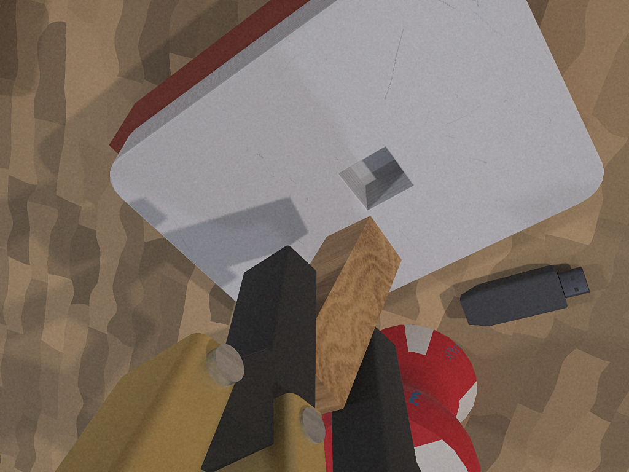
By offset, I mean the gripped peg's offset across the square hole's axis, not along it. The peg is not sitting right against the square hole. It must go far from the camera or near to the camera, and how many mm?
Near to the camera, by 1.7 mm.
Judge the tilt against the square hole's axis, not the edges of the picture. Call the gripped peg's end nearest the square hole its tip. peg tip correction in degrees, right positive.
-17
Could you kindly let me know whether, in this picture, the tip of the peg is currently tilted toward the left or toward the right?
The tip is tilted toward the right.
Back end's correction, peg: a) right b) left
a
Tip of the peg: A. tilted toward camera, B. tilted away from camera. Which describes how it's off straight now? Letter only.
B
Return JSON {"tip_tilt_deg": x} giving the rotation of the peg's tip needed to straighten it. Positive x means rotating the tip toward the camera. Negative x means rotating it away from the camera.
{"tip_tilt_deg": 7}
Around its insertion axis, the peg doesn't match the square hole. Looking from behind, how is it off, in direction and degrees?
Counter-clockwise by 3°
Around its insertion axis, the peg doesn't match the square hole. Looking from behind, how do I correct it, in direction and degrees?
Clockwise by 3°
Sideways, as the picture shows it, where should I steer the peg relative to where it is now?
Further right
